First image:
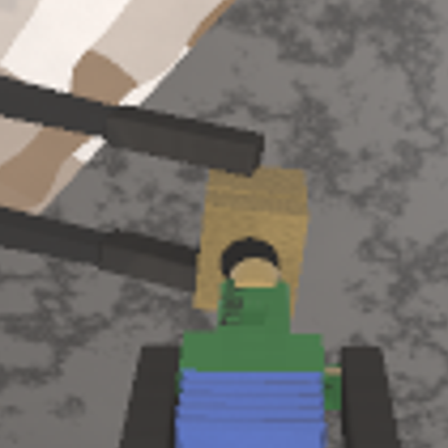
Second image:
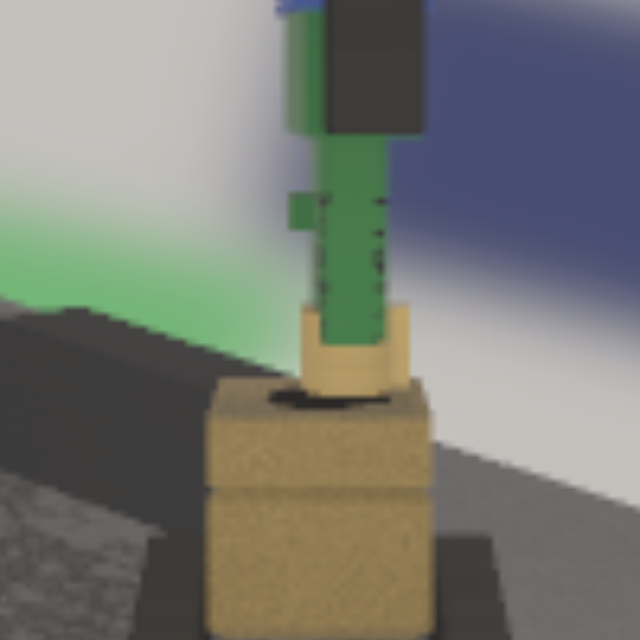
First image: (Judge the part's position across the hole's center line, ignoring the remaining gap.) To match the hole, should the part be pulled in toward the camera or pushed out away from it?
Pulled in

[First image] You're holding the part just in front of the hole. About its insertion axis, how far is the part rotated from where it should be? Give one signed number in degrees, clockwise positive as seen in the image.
-6°
